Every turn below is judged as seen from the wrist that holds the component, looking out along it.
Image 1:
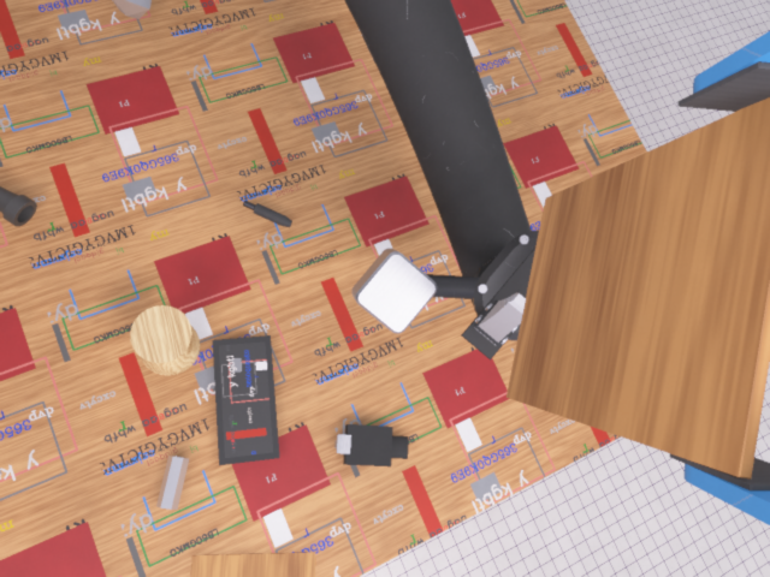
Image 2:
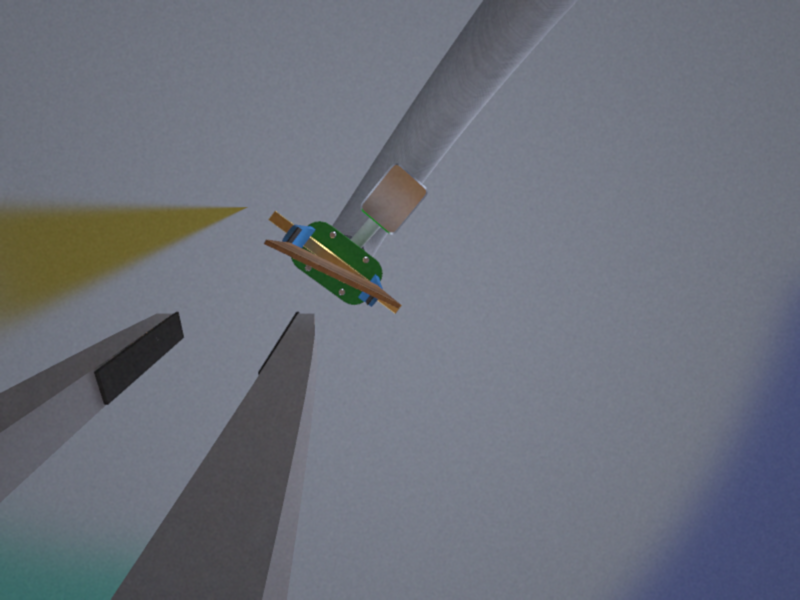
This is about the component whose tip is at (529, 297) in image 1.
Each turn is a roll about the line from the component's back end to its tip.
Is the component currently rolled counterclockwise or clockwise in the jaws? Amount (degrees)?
Clockwise, 11°
